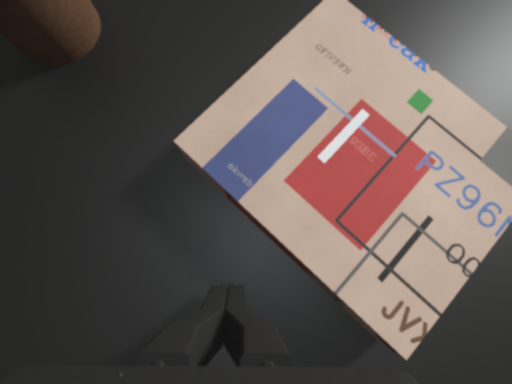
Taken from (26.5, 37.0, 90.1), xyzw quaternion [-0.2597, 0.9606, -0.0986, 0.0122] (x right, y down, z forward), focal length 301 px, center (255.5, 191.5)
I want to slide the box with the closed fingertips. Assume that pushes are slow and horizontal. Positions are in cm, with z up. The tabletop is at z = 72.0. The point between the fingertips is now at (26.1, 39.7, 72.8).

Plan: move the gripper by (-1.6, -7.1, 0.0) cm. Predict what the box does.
It slides along with almost no turn.

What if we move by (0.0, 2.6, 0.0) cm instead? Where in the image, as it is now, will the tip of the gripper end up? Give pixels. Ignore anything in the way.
(203, 344)

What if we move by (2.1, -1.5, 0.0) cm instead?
(209, 256)
